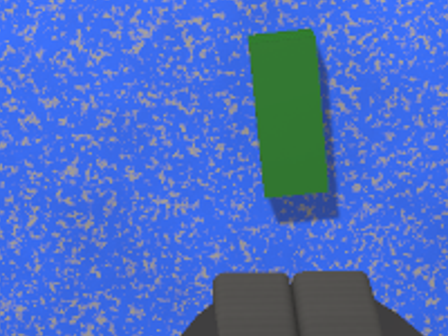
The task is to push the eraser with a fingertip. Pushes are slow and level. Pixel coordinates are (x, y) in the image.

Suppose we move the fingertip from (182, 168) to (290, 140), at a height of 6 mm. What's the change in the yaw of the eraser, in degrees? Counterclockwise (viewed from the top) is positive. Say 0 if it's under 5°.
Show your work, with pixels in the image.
In the image, it goes mostly right.
The center of mass is at (288, 113).
The push's line passes below the center of mass.
Pushing right, below the center of mass, turns it counterclockwise.
Answer: 37
